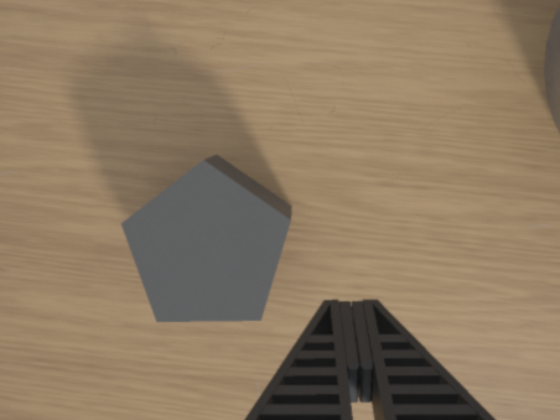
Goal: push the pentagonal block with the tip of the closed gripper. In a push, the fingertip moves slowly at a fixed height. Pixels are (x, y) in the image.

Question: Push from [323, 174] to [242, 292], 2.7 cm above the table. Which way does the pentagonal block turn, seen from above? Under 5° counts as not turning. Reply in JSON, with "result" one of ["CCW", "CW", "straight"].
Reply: {"result": "CW"}
